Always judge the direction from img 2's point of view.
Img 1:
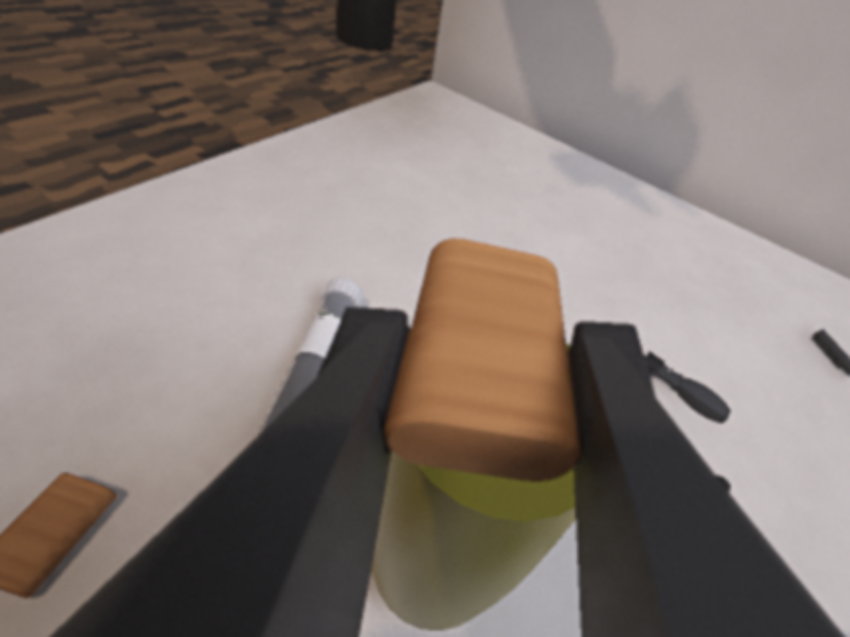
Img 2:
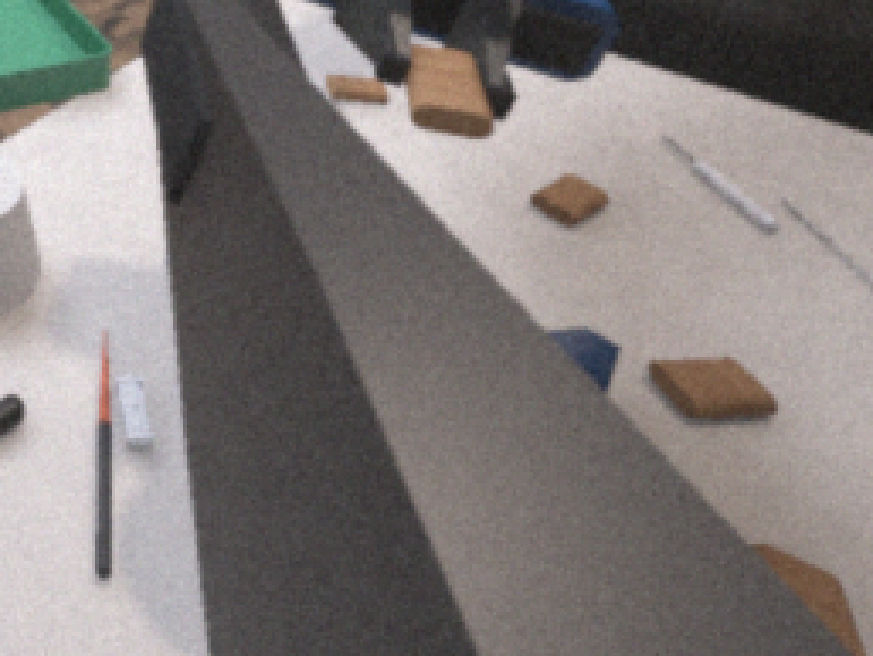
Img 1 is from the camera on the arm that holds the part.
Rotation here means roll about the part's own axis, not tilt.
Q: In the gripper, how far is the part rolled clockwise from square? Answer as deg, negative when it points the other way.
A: -11

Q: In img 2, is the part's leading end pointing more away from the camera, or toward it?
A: toward
